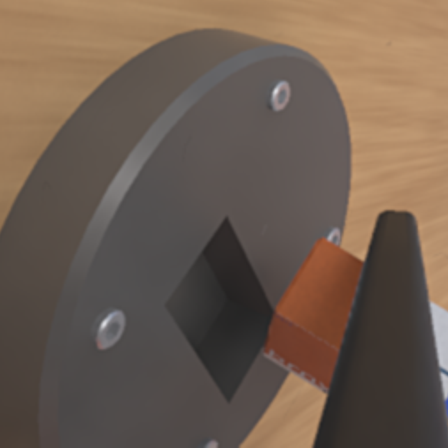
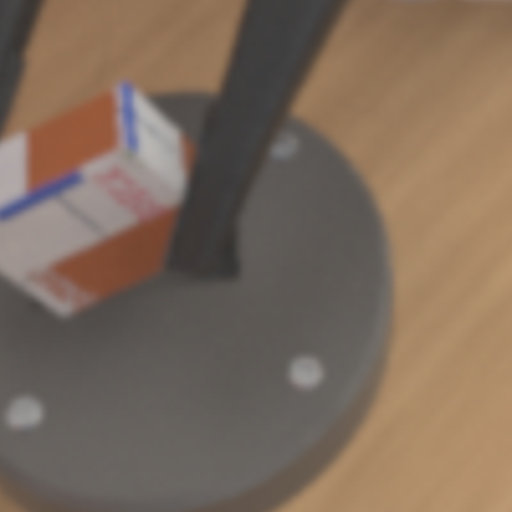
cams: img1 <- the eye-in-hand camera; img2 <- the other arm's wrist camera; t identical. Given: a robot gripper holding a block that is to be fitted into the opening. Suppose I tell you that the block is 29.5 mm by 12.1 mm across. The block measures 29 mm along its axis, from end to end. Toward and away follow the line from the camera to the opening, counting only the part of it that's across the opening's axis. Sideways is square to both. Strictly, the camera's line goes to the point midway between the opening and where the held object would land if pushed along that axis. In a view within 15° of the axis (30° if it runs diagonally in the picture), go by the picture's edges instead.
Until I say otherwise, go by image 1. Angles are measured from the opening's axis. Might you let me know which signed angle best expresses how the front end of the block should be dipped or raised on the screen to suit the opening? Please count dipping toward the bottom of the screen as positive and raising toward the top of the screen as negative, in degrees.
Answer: +9°
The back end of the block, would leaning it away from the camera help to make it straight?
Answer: No
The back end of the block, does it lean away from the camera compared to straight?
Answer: Yes
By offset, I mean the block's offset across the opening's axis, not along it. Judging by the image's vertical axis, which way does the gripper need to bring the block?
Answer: Down
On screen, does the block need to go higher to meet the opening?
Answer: No
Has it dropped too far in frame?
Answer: No
